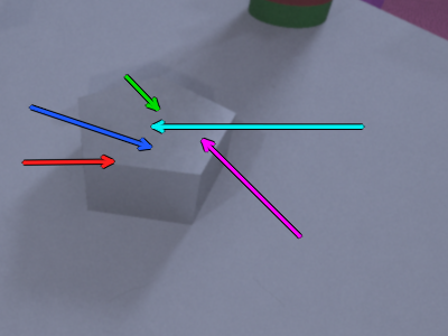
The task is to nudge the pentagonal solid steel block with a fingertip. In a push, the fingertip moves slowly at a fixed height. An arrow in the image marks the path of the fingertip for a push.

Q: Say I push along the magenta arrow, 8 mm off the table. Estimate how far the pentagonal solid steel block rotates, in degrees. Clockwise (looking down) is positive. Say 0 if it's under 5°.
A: -25
